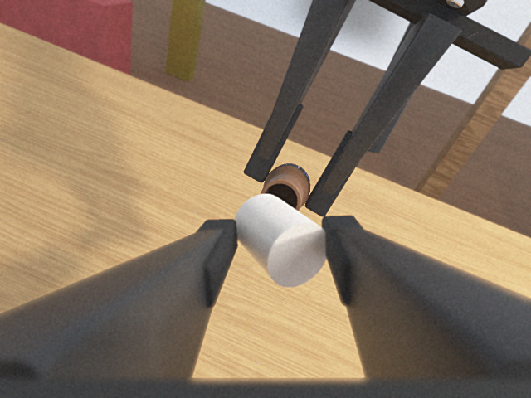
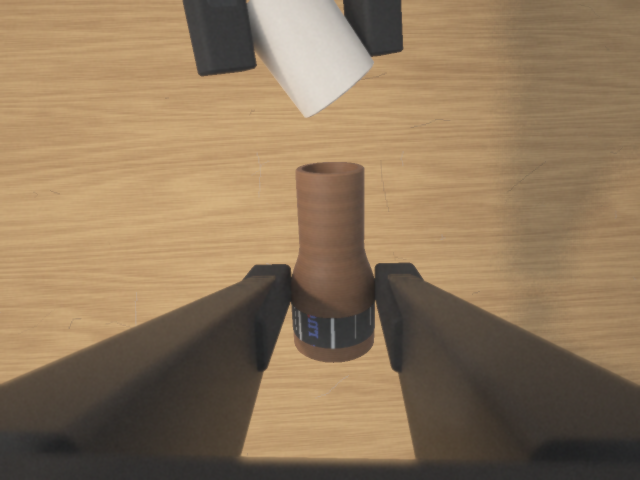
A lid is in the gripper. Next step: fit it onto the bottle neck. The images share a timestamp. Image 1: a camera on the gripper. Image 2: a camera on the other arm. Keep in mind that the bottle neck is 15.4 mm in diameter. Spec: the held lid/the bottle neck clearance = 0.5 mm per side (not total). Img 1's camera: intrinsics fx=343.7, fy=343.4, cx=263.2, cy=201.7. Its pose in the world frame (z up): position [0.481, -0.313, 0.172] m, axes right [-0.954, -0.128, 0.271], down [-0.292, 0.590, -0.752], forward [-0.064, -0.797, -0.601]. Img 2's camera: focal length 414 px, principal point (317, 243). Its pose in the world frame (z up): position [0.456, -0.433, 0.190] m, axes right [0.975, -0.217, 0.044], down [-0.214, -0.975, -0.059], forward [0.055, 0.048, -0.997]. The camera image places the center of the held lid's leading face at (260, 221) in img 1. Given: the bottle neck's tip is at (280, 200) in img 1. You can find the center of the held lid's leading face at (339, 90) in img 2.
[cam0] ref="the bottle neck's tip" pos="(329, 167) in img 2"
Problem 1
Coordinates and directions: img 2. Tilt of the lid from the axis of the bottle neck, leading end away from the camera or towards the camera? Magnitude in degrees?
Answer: 7° away

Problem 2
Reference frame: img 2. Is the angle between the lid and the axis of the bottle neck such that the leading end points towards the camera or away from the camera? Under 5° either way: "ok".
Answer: away

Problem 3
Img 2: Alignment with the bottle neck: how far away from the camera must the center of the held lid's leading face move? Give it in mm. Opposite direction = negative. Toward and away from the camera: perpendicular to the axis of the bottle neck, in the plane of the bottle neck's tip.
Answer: -5.7

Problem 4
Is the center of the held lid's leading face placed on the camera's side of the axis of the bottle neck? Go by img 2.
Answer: no
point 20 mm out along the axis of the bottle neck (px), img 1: (273, 212)
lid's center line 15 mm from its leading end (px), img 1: (283, 241)
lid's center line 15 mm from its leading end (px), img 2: (296, 30)
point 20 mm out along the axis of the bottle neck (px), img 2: (327, 69)
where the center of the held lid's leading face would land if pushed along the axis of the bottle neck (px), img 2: (340, 162)
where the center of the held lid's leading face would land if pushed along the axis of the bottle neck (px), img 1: (267, 211)
